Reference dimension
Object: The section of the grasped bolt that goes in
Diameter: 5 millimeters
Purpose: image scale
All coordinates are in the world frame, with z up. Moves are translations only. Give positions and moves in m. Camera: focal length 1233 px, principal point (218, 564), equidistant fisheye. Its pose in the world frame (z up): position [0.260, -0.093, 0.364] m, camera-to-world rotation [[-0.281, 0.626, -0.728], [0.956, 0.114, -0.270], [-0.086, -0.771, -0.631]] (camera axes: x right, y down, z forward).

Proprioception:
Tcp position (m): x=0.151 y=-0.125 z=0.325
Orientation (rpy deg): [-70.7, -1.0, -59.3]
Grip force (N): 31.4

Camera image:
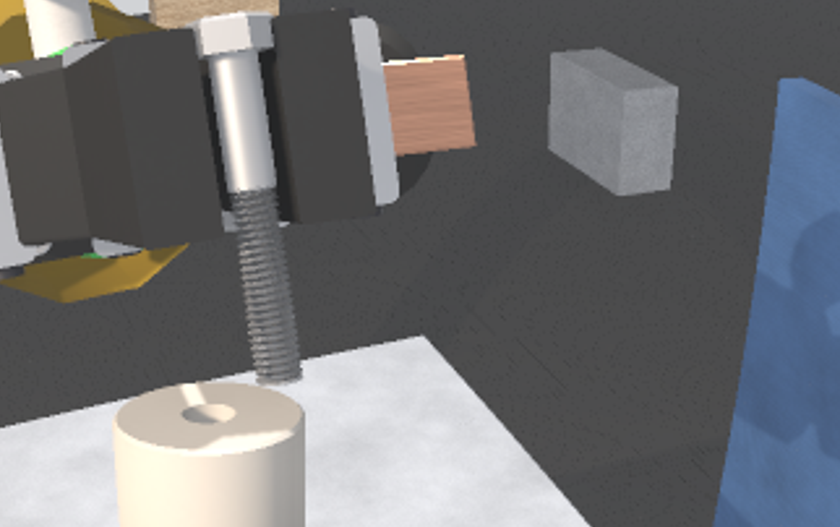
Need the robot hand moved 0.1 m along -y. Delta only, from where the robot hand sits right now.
x=0.000 y=-0.100 z=0.000
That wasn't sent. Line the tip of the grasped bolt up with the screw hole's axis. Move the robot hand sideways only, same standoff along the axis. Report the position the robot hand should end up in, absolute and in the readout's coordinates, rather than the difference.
x=0.155 y=-0.131 z=0.326
